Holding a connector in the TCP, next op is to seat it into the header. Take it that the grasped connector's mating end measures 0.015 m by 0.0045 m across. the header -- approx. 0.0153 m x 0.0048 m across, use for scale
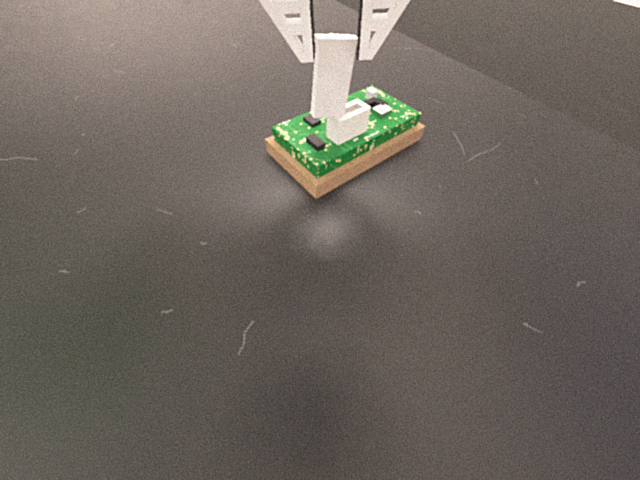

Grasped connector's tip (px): (327, 115)
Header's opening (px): (349, 109)
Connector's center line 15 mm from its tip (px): (331, 79)
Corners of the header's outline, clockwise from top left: (334, 112), (357, 102), (363, 106), (340, 117)
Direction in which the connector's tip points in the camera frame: [-0.10, 0.61, 0.79]
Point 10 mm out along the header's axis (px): (351, 88)
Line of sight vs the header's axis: 60.8°
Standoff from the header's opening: 2 mm
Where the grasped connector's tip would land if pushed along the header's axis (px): (327, 119)
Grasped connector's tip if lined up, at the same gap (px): (349, 105)
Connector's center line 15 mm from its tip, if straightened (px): (329, 80)
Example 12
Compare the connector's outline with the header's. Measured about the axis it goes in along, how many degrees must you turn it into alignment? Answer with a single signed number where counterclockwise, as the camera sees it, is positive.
+20.0 degrees
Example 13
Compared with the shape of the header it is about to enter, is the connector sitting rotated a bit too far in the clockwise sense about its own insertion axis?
Yes
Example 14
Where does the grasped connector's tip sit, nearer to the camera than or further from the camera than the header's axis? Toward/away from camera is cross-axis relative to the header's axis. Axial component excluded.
Nearer
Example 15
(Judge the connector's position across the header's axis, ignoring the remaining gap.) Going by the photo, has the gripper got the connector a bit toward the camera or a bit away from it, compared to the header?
A bit toward the camera, 10 mm.
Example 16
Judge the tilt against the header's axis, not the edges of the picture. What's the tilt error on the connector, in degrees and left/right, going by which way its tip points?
4.2° left
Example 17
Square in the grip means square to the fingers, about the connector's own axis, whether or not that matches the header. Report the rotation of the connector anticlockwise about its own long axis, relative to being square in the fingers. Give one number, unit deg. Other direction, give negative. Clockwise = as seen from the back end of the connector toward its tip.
20.8
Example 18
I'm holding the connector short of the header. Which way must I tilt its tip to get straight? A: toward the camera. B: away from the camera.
B
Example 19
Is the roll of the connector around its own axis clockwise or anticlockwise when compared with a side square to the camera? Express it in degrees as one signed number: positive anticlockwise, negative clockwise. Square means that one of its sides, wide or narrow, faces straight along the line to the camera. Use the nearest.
23.0
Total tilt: 6.2°
